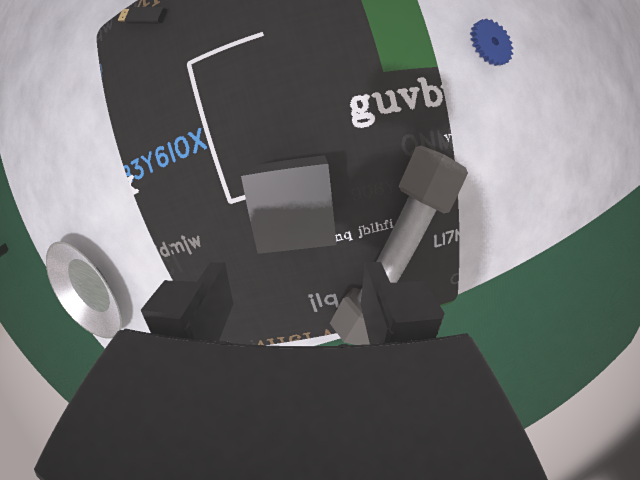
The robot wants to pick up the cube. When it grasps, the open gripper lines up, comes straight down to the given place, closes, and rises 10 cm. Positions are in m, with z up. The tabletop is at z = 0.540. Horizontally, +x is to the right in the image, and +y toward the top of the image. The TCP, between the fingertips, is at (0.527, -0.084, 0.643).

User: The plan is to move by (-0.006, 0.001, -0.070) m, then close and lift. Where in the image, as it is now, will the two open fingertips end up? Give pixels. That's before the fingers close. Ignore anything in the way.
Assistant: (250, 226) and (337, 226)

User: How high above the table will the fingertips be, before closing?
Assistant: 0.033 m

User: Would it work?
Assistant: Yes
